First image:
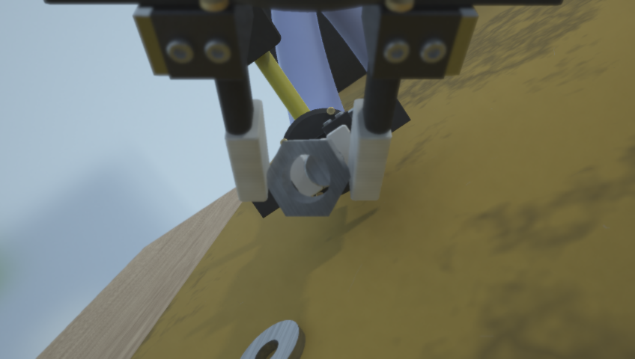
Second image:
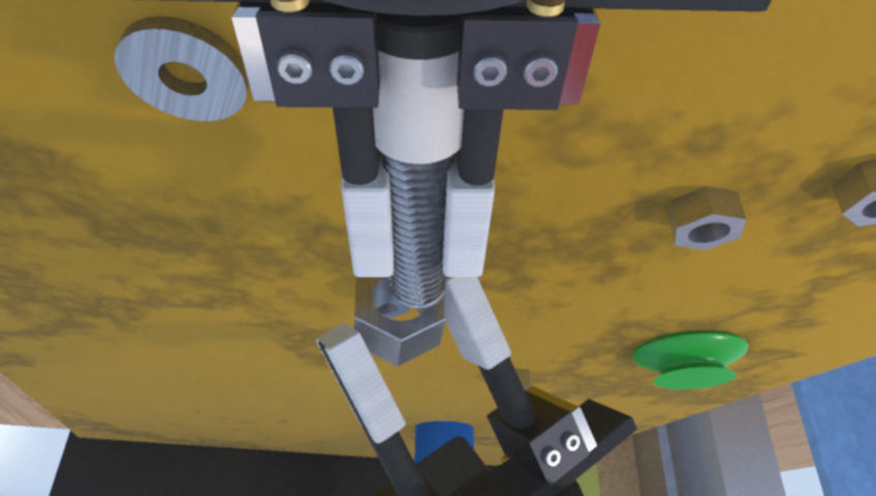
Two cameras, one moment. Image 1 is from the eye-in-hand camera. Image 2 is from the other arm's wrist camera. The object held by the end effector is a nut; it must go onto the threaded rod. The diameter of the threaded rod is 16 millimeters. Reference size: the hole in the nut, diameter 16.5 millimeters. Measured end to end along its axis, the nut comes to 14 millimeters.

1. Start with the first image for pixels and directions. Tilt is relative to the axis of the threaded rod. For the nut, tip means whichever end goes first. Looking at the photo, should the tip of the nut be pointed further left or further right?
It should be pointed further left.

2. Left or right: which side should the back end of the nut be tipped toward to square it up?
Right

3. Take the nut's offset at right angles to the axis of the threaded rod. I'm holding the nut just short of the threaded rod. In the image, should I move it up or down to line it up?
up

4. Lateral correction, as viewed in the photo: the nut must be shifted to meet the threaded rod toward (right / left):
Right

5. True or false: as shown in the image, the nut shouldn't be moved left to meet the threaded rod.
True

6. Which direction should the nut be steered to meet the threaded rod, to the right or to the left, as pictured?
It should be steered to the right.
